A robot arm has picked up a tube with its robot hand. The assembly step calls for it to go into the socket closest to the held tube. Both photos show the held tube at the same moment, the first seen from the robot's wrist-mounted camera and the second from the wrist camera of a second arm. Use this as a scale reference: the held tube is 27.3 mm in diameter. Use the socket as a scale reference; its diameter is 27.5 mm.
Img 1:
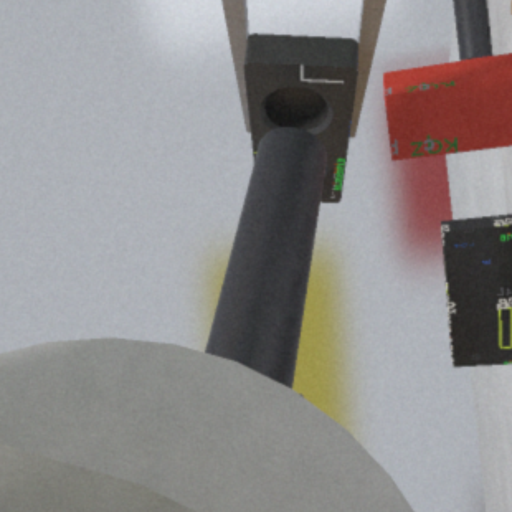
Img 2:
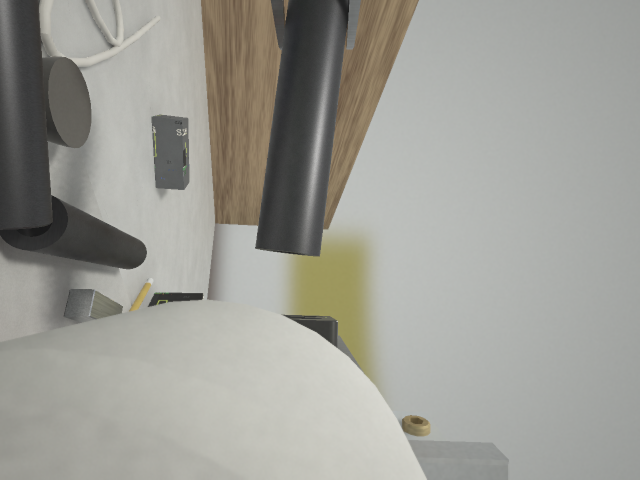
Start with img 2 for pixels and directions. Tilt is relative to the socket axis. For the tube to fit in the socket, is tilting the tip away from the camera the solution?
No
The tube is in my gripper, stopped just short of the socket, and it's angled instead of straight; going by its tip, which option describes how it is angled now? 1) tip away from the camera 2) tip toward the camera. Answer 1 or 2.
1
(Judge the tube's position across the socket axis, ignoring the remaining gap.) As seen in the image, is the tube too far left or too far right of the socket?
Too far left
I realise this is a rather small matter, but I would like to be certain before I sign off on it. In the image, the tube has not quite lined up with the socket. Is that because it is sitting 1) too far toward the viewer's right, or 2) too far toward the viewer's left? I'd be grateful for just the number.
2
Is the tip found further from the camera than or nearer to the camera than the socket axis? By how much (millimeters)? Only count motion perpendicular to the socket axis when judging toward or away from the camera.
Nearer, 6.7 mm
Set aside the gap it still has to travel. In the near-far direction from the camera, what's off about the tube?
It's too near the camera.
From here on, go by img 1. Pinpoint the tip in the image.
(292, 153)
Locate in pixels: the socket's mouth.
(296, 113)
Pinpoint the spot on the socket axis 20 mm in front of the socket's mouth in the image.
(293, 150)
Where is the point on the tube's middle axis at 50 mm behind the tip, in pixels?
(271, 258)
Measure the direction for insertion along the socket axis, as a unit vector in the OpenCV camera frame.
[0.04, -0.87, 0.50]
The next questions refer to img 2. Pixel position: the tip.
(287, 252)
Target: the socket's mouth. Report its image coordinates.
(286, 317)
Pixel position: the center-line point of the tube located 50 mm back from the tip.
(302, 138)
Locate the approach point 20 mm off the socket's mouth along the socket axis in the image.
(288, 270)
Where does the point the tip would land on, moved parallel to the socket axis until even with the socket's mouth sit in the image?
(284, 317)
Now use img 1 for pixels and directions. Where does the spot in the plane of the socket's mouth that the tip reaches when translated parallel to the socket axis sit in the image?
(296, 102)
